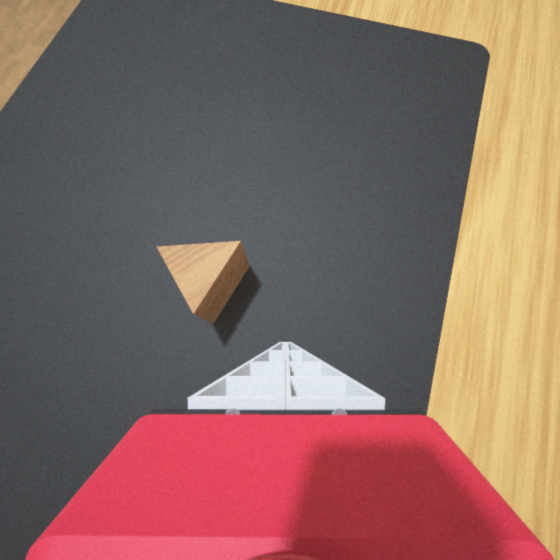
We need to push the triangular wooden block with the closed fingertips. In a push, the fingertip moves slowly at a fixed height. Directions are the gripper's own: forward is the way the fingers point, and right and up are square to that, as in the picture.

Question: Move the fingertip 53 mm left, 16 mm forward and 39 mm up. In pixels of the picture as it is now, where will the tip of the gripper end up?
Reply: (201, 286)

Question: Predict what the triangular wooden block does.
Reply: It slides, and turns clockwise by about 55° (seen from above).
